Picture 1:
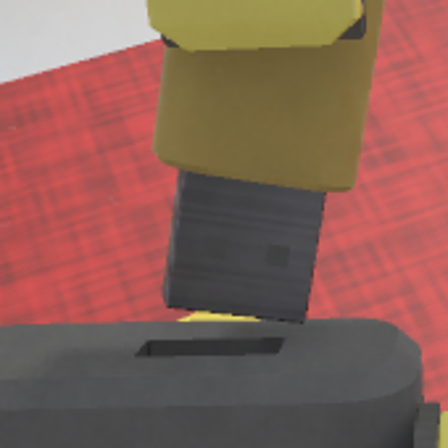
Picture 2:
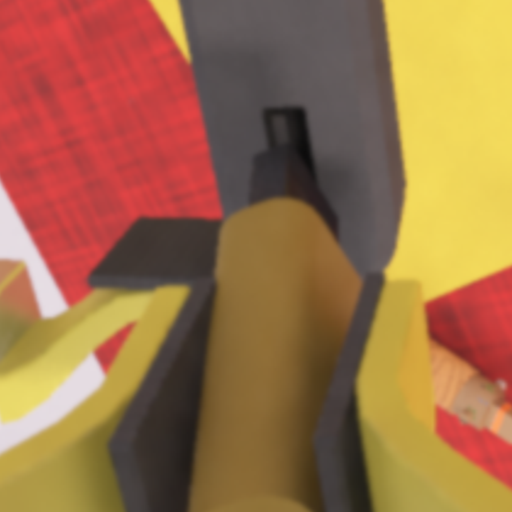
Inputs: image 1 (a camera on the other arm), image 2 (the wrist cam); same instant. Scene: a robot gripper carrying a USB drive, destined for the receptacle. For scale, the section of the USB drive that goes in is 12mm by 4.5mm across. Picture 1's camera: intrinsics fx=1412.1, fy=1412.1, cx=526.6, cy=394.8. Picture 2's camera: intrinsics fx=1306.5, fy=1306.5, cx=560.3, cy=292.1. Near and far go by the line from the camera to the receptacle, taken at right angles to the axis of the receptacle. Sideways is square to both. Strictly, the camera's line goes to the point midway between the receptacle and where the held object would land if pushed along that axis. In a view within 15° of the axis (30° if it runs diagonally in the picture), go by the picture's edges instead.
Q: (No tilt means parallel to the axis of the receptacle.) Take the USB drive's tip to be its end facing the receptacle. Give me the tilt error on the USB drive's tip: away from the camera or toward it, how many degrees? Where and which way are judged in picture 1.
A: Toward the camera, 2°
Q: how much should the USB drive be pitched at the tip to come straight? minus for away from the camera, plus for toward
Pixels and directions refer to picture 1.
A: -2°
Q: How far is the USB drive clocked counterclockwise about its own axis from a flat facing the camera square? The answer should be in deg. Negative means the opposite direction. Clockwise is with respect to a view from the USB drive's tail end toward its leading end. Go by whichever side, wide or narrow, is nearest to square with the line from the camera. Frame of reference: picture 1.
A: 9
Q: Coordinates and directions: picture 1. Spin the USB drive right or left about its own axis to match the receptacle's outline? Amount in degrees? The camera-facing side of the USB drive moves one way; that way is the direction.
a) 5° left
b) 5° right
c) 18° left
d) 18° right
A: c
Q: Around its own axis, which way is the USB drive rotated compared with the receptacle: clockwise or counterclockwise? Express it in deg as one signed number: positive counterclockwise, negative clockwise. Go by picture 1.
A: 18
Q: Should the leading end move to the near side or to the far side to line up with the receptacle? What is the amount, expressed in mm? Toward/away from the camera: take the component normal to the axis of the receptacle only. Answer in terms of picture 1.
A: 0 mm
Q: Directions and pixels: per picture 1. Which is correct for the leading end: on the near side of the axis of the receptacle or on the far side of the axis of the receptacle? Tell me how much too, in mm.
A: 0 mm
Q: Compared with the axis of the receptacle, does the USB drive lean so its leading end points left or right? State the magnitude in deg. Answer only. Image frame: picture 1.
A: 13° left
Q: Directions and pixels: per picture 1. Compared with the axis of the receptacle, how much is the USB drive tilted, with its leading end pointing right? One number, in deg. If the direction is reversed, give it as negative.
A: -13
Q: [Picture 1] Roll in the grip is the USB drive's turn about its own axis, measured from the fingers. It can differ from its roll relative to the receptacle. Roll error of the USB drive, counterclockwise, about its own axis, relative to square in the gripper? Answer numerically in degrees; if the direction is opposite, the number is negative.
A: 17
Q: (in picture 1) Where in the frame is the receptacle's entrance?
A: (211, 347)
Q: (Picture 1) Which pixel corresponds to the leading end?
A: (233, 310)
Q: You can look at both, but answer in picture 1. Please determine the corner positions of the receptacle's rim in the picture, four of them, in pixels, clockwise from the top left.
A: (146, 340), (286, 337), (277, 354), (133, 357)
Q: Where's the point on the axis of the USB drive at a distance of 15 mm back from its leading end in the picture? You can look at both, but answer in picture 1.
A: (258, 138)
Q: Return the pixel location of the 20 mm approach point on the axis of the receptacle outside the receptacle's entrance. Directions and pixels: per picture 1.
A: (188, 115)
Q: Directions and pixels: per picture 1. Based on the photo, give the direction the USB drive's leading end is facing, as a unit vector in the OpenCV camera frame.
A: [-0.19, 0.95, 0.24]
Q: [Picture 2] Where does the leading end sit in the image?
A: (297, 187)
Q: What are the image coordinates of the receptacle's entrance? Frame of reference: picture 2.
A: (291, 158)
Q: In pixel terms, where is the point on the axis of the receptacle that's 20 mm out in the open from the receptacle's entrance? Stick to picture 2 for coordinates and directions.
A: (259, 246)
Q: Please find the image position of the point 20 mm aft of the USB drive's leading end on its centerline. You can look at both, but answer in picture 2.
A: (291, 313)
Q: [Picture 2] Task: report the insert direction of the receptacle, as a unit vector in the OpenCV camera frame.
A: [-0.02, -0.52, 0.85]
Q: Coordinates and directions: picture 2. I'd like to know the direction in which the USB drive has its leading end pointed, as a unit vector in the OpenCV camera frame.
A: [-0.12, -0.68, 0.72]
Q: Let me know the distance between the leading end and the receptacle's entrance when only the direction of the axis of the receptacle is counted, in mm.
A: 3
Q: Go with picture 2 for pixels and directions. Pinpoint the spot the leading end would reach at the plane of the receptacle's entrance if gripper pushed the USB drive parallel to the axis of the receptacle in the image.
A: (301, 174)
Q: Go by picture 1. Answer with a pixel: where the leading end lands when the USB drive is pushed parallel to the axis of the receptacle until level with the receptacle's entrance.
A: (236, 344)
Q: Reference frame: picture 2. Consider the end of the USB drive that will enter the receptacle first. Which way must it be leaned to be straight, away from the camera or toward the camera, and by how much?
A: Away from the camera, 9°
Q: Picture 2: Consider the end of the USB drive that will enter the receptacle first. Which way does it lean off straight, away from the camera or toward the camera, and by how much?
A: Toward the camera, 9°
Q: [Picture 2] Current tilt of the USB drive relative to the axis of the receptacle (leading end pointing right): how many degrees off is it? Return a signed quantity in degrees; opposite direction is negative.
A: -10
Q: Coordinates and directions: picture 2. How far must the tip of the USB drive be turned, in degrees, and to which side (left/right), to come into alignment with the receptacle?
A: 10 degrees, right
